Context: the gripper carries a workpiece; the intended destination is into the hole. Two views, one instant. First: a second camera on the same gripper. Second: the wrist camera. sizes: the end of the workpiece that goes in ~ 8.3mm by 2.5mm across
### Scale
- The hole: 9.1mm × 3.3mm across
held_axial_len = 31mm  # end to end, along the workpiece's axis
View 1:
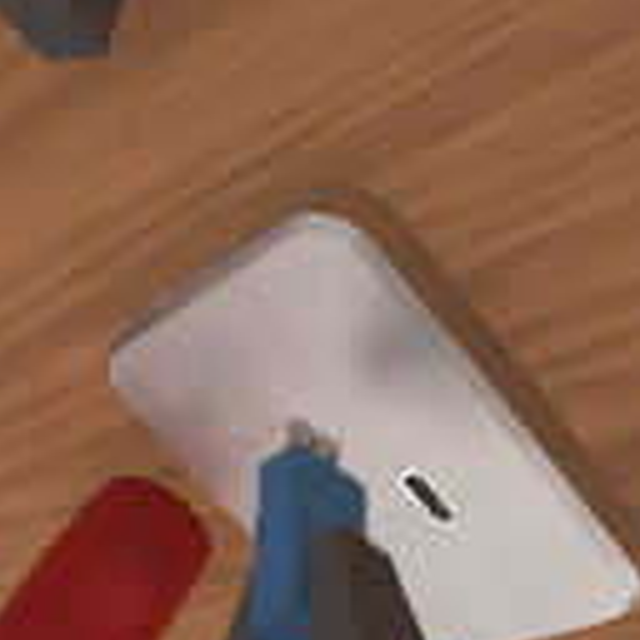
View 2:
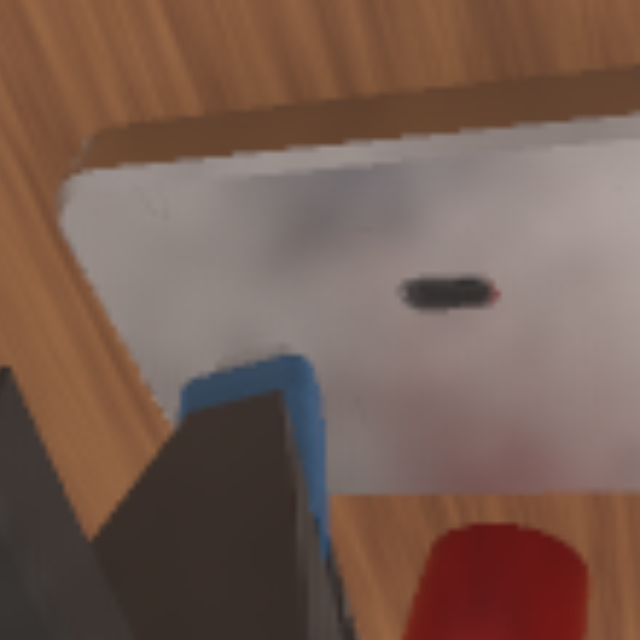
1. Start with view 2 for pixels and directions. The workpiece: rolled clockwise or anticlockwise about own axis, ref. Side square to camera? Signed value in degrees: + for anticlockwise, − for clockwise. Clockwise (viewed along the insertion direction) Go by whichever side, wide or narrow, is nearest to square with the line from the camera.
+20
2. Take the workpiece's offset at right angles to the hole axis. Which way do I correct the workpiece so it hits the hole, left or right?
right
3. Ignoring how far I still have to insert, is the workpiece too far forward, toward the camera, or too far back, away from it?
It's too far back.
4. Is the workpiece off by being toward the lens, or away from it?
Away from the lens, 8.8 mm.
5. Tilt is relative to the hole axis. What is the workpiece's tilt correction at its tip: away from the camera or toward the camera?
The tip needs 22° toward the camera.
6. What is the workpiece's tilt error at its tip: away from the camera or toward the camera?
The tip is off by 22° away from the camera.
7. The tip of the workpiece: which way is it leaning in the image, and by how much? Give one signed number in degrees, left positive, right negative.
10°
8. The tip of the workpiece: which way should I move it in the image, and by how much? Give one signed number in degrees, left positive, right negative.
-10°
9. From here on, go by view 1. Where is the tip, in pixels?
[313, 435]
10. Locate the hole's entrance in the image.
[428, 498]
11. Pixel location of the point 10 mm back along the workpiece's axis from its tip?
[313, 496]
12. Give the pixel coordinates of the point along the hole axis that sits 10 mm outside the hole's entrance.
[401, 549]
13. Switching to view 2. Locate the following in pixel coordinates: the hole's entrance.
[448, 292]
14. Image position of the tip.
[254, 360]
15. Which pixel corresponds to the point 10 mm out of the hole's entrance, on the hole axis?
[430, 366]
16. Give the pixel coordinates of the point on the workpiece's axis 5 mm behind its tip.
[253, 385]
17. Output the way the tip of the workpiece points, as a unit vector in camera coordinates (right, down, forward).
[0.00, -0.37, 0.93]
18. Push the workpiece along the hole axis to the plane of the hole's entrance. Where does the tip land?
[275, 300]
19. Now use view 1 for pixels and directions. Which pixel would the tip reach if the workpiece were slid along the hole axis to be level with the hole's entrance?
[341, 394]
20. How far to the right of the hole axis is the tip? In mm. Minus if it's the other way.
-16.9
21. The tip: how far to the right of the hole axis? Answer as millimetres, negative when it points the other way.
-16.9
